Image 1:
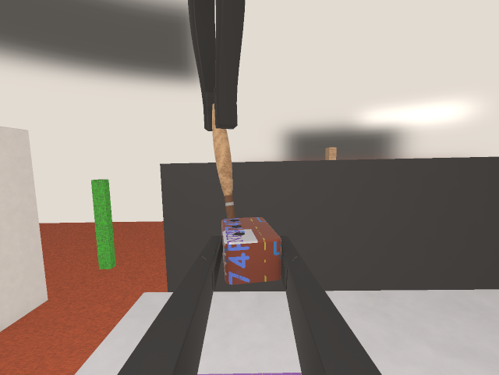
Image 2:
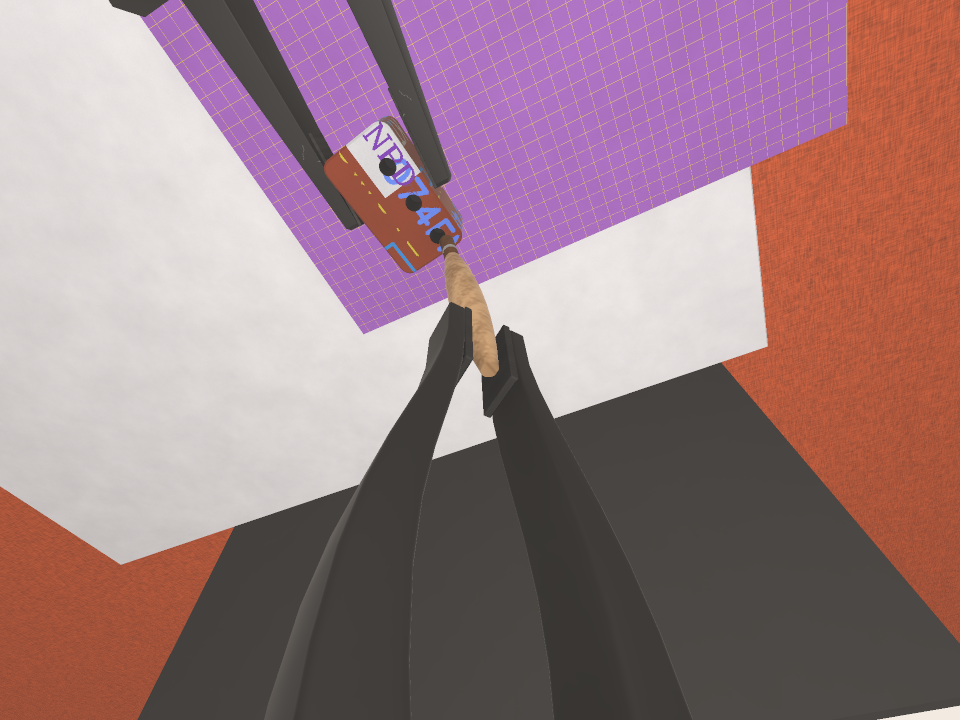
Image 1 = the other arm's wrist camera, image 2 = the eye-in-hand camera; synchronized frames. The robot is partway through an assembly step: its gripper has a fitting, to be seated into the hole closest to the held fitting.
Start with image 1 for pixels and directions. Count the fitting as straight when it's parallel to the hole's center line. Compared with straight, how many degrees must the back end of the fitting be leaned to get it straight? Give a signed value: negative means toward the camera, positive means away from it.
-10°

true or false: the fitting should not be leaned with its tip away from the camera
false

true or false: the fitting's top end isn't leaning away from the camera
false

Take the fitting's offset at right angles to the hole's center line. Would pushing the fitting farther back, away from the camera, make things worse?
Yes

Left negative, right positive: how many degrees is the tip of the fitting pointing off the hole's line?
6°

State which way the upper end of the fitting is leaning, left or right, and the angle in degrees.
Left, 6 degrees

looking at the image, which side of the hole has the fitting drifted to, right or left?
left

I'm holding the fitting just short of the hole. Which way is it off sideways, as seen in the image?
Left.
